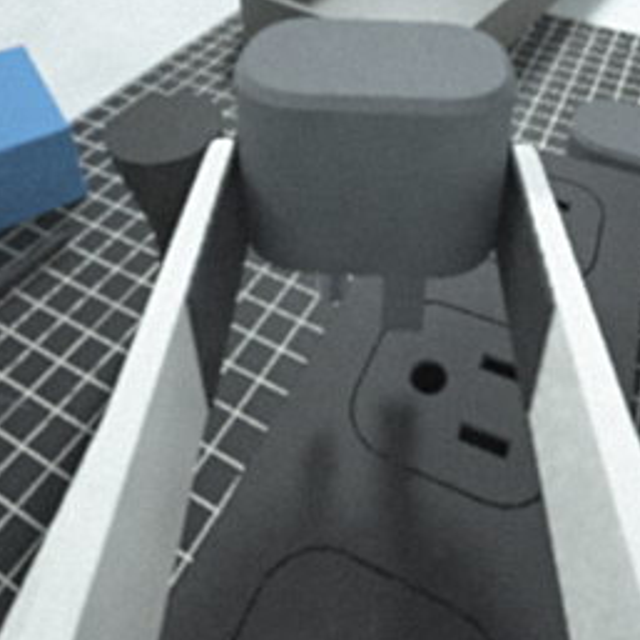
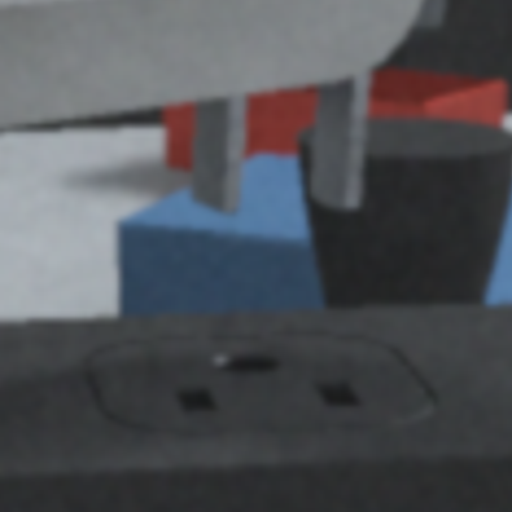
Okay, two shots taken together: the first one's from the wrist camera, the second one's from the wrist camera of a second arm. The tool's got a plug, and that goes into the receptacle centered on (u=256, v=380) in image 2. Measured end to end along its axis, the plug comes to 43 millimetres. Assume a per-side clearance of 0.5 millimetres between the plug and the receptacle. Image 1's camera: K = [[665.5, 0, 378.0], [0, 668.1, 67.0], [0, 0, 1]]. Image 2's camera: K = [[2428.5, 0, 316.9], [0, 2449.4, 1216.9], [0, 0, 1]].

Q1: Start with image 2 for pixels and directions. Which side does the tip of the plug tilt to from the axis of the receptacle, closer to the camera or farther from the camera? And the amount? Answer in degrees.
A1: closer, 2°

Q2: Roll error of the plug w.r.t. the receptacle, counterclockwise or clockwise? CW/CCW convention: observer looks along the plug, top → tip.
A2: counterclockwise

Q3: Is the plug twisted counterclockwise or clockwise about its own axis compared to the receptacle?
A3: counterclockwise

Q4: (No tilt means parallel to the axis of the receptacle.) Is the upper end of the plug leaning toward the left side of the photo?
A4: No

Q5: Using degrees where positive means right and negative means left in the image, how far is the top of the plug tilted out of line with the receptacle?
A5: 4°

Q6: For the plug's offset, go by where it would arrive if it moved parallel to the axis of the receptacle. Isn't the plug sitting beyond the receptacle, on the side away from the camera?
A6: Yes

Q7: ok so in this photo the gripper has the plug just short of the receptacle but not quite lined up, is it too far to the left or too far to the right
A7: too far to the left

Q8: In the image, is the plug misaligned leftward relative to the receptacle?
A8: Yes

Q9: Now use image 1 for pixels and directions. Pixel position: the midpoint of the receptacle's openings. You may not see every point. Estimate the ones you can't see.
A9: (462, 390)

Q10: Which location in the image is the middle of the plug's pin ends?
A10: (369, 295)

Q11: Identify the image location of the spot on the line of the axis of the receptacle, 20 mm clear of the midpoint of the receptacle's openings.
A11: (474, 308)

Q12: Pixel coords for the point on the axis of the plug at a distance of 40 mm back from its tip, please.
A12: (375, 75)

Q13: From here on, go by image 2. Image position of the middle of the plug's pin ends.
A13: (247, 196)

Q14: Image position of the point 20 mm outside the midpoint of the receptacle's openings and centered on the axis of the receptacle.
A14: (255, 139)

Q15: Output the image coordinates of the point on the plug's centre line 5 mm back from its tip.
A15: (250, 138)

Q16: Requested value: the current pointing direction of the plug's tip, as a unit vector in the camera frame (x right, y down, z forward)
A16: [-0.08, 0.85, 0.52]

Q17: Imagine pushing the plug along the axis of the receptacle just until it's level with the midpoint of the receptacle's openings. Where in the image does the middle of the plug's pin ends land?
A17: (248, 332)

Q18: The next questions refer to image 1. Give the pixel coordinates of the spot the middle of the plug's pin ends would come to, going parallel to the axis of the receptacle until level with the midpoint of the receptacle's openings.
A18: (368, 342)

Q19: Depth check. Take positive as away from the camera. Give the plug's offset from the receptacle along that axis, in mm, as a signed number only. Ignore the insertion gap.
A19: +6.6

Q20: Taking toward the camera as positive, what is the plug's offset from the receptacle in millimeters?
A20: -6.6 mm
